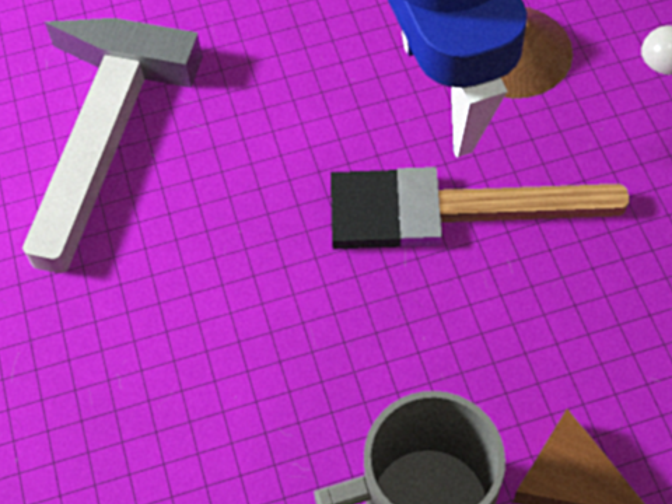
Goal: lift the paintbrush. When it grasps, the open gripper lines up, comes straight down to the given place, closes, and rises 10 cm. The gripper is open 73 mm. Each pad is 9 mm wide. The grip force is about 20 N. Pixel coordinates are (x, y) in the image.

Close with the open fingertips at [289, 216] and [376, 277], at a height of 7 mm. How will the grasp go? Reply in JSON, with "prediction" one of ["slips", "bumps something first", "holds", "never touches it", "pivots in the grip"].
{"prediction": "slips"}
